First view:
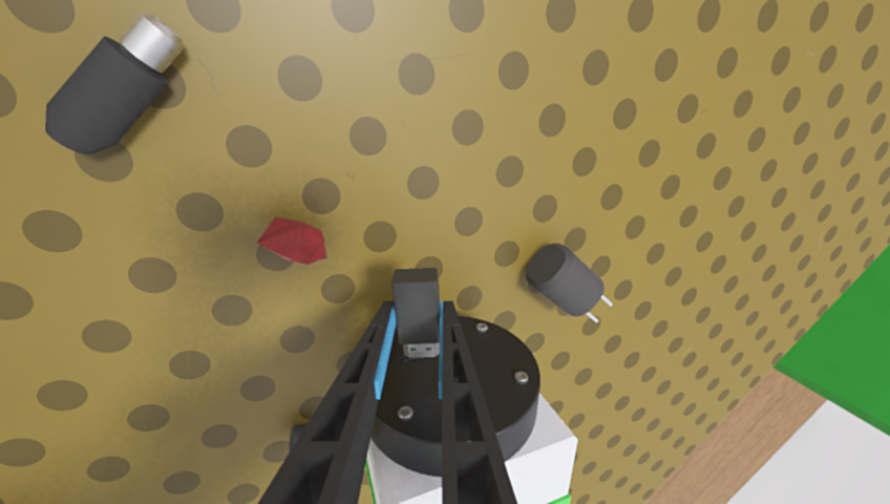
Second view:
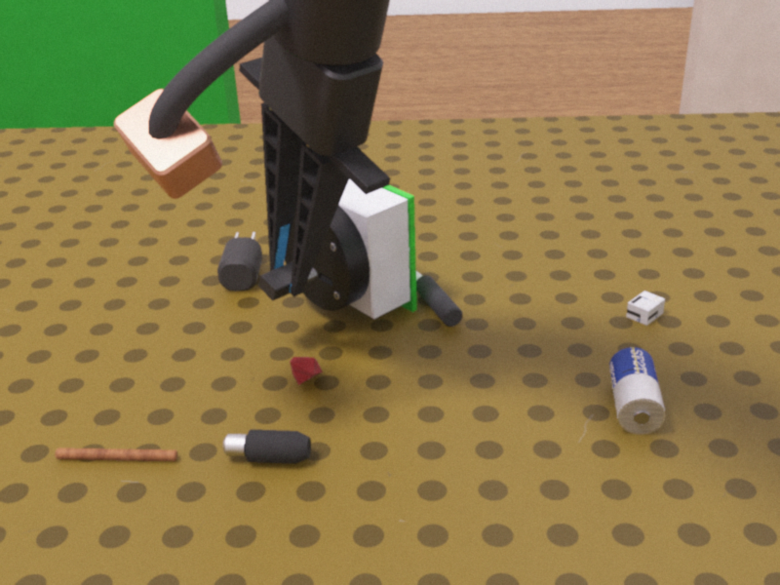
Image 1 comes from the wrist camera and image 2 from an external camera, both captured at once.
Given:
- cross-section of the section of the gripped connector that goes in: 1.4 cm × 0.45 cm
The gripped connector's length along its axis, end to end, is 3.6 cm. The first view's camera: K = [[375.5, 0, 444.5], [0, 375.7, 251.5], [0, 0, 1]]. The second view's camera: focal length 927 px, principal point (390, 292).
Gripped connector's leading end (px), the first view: (422, 353)
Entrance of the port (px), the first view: (415, 356)
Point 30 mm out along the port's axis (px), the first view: (412, 297)
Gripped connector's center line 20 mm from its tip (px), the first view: (418, 312)
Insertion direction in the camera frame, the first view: [0.02, 0.91, 0.42]
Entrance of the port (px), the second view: (325, 278)
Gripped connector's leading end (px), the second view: (310, 268)
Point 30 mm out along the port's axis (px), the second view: (289, 295)
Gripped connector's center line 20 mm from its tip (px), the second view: (286, 279)
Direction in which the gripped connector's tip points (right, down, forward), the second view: [0.71, -0.36, 0.60]
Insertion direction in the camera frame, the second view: [0.74, -0.37, 0.56]
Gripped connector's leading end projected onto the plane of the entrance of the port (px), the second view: (324, 262)
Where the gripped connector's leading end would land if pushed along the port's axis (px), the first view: (423, 376)

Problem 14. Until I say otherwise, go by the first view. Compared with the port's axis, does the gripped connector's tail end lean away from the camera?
No

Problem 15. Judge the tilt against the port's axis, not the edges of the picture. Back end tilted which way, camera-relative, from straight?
Toward the camera.

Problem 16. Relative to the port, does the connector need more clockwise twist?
No.

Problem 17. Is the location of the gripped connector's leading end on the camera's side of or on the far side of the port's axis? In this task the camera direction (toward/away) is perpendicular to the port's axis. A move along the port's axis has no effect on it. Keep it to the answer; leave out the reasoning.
Camera's side

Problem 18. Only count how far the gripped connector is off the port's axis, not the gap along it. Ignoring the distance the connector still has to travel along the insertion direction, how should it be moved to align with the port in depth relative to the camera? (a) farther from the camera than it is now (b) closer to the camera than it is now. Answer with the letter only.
a

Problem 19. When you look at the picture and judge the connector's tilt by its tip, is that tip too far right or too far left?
The tip is too far right.

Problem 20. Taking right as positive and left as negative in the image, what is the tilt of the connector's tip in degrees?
2°
